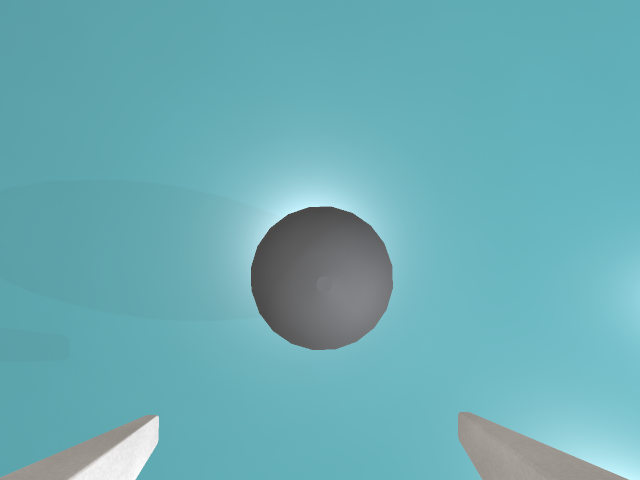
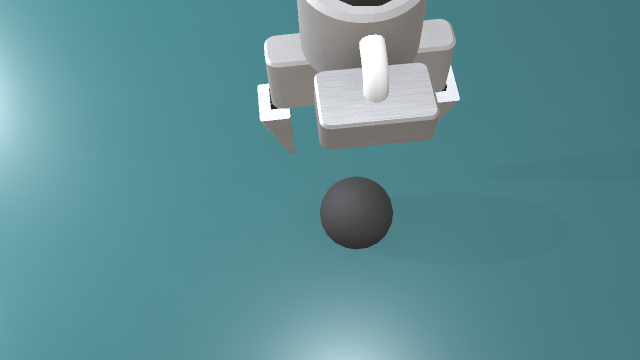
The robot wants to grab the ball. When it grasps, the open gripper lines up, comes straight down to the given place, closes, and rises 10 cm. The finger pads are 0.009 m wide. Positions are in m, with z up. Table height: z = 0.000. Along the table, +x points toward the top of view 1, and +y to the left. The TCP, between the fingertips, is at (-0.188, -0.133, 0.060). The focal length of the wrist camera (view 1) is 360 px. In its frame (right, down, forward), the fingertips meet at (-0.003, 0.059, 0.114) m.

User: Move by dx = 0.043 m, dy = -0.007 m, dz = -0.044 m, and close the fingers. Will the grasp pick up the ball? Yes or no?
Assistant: Yes

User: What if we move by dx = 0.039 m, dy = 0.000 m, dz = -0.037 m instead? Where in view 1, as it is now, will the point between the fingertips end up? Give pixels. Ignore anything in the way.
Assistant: (310, 289)

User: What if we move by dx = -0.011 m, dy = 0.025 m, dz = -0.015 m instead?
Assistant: (240, 438)

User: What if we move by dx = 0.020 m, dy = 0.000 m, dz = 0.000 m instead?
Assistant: (309, 362)

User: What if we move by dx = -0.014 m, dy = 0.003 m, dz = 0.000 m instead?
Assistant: (300, 472)
